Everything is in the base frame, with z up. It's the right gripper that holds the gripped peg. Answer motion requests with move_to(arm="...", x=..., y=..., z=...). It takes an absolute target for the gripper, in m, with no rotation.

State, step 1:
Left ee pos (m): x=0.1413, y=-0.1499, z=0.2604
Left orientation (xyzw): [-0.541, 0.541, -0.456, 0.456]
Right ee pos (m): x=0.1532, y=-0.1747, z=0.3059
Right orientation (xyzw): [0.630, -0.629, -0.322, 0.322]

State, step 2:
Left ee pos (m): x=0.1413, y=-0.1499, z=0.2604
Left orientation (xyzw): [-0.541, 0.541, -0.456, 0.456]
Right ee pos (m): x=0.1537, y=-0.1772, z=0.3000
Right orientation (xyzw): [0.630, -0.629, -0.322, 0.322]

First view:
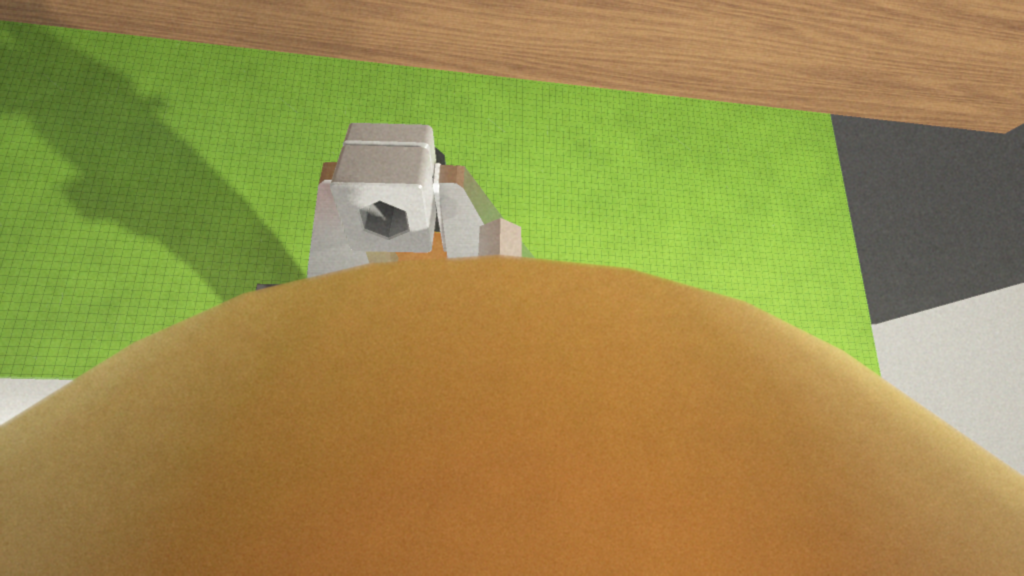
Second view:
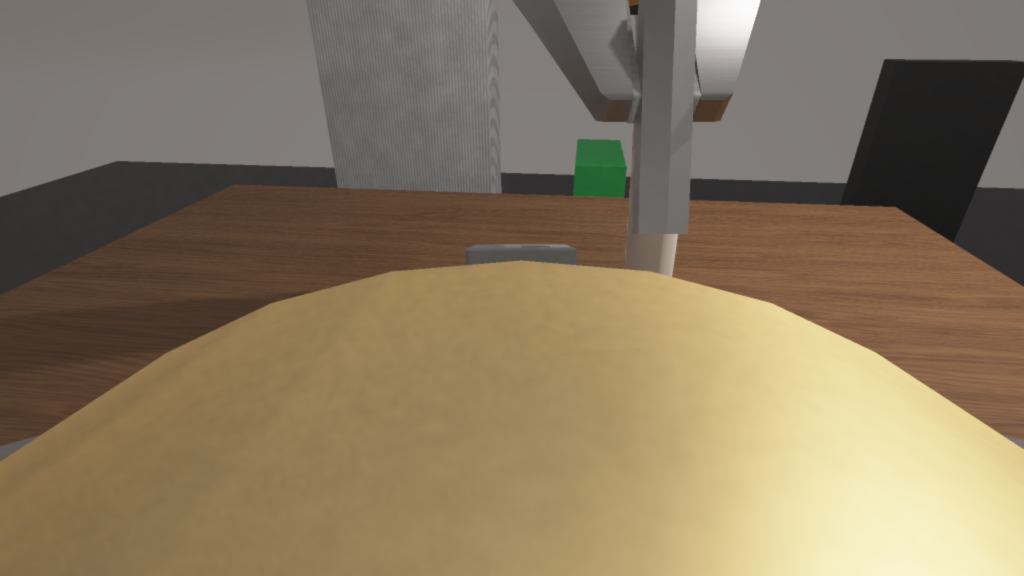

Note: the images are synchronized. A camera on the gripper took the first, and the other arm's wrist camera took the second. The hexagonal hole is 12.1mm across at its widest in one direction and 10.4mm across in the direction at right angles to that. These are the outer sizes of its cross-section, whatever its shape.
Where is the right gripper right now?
x=0.1537, y=-0.1772, z=0.3000

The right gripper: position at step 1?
x=0.1532, y=-0.1747, z=0.3059

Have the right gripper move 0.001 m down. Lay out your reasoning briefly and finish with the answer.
Now at x=0.1537, y=-0.1772, z=0.3000
Move by x=0.0000, y=0.0000, z=-0.0010
x: 0.1537 + 0.0000 = 0.1537
y: -0.1772 + 0.0000 = -0.1772
z: 0.3000 - 0.0010 = 0.2990
Answer: move_to(arm="right", x=0.1537, y=-0.1772, z=0.2990)
